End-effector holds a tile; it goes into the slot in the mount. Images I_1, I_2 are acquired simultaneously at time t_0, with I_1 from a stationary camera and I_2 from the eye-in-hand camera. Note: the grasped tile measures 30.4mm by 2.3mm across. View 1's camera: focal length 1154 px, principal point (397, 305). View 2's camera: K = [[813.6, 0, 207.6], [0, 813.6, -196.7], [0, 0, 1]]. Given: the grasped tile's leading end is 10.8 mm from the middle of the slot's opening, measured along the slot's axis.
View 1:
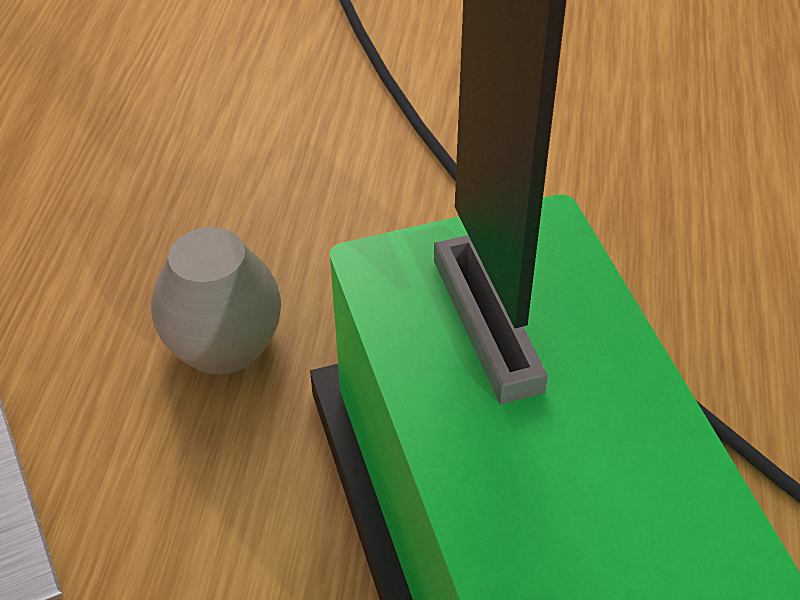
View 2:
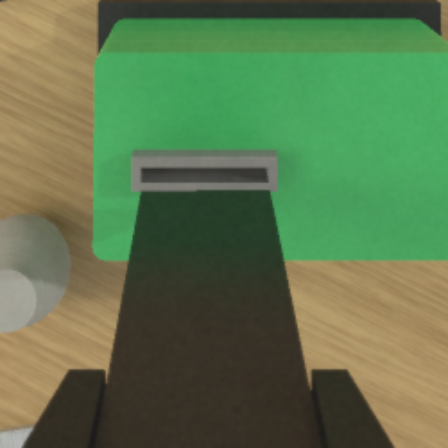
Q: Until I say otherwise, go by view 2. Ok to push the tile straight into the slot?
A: Yes. It's lined up and straight, so guide it straight in.

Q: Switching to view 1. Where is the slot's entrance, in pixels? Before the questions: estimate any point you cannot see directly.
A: (488, 304)

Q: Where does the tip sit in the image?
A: (489, 264)

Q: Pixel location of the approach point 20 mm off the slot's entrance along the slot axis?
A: (494, 224)

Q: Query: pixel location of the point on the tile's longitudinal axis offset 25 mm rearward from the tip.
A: (497, 155)

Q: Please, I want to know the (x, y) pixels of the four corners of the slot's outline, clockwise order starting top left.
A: (449, 246), (468, 242), (530, 367), (509, 372)

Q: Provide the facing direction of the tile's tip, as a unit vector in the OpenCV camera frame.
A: [0.01, 0.66, 0.75]

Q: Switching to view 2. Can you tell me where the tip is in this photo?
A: (205, 195)

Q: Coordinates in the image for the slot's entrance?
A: (204, 175)

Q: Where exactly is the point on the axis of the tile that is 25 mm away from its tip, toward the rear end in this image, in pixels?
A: (206, 246)

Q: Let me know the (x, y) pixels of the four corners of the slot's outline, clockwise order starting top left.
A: (140, 167), (268, 167), (268, 182), (140, 182)

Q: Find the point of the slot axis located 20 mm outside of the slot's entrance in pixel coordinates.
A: (204, 210)

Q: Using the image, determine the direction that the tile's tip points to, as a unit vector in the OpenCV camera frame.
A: [-0.01, 0.06, 1.00]

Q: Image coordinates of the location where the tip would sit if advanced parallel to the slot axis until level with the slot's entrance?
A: (205, 176)

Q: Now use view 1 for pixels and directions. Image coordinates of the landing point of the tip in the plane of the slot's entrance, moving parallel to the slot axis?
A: (486, 305)
